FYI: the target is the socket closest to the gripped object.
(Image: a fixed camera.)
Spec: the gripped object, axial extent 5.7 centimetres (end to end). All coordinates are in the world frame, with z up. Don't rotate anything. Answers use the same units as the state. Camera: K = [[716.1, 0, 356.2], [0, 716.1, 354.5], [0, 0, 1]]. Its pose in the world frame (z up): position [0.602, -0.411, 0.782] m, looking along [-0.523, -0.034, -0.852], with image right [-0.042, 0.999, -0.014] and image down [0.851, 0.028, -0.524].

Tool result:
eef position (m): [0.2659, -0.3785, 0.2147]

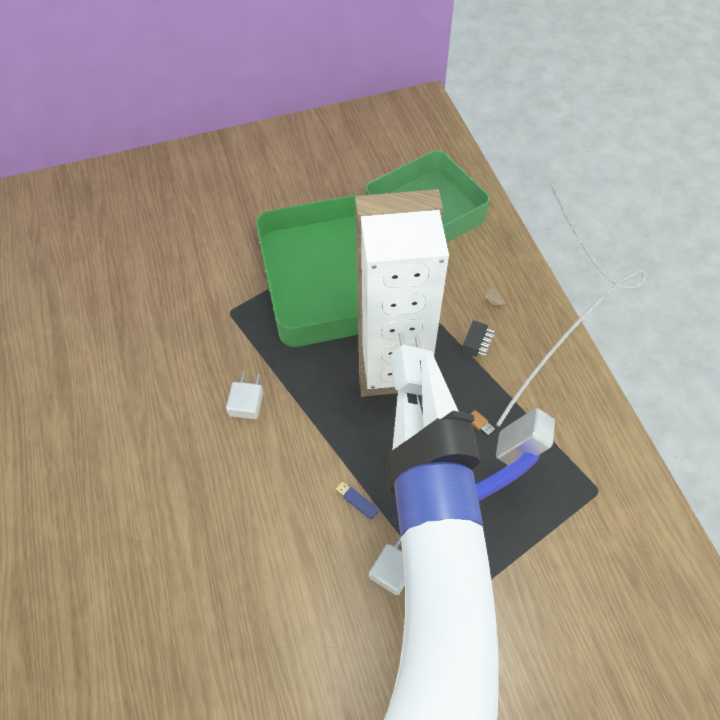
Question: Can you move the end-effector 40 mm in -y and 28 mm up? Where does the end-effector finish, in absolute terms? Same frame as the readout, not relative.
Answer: [0.2659, -0.4185, 0.2427]
